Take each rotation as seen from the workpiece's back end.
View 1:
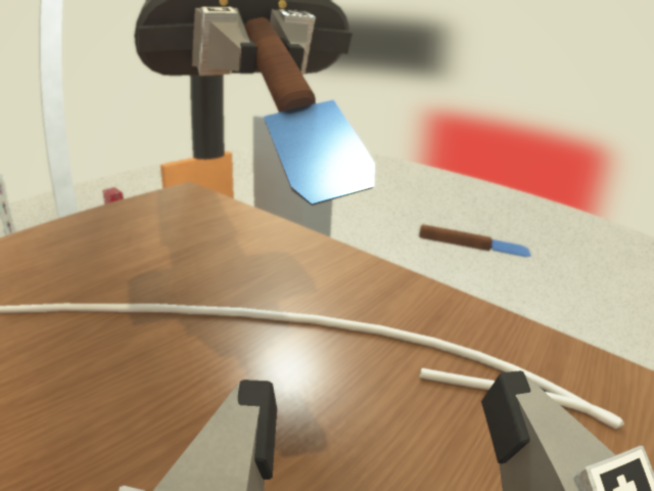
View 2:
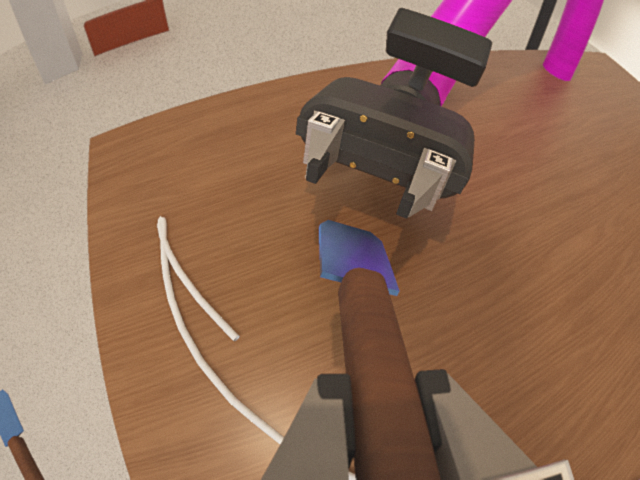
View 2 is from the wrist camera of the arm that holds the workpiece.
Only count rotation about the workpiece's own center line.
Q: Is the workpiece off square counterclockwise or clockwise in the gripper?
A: Clockwise
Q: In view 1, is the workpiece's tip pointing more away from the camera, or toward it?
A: Toward
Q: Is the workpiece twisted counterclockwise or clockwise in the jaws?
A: Clockwise
